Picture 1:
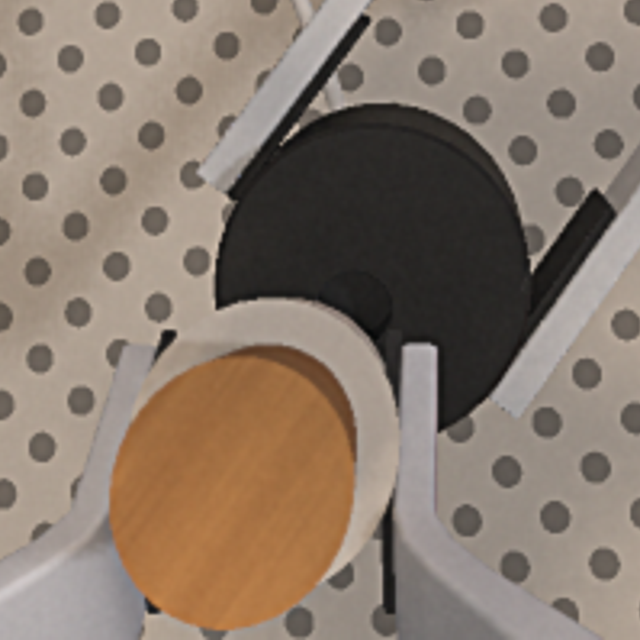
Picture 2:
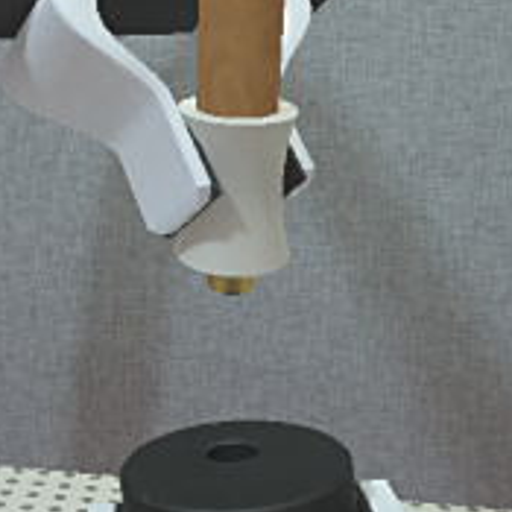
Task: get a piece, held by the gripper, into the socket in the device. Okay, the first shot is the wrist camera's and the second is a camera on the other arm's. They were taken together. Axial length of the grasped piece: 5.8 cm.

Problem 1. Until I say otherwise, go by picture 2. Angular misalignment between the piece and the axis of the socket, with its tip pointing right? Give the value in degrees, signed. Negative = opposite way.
-8
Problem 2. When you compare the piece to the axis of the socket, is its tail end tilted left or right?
right
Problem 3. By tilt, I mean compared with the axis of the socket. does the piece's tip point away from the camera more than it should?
yes
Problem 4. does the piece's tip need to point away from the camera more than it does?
no
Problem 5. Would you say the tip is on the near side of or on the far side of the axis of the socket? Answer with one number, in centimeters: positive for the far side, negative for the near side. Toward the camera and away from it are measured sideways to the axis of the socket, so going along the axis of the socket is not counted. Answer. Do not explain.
0.29
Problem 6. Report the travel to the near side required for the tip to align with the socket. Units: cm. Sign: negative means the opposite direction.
0.29
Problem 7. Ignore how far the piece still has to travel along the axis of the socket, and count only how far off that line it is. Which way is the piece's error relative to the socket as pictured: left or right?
Right
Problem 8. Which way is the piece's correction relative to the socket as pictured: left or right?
Left
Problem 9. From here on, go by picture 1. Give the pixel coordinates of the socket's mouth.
(353, 311)
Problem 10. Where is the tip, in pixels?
(290, 406)
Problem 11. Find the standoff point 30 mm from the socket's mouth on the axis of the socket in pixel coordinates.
(329, 402)
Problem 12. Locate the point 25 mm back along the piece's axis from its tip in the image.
(272, 431)
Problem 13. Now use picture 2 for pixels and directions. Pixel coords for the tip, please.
(230, 284)
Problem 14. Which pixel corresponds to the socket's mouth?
(231, 450)
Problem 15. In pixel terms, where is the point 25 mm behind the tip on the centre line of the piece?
(235, 159)
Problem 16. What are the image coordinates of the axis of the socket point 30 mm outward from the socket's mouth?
(214, 290)
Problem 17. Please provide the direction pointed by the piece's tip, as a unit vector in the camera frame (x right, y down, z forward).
[0.00, 0.96, 0.28]
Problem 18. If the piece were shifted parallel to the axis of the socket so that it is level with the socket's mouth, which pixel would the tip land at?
(247, 443)
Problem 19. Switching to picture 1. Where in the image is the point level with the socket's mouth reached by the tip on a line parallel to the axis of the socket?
(321, 314)
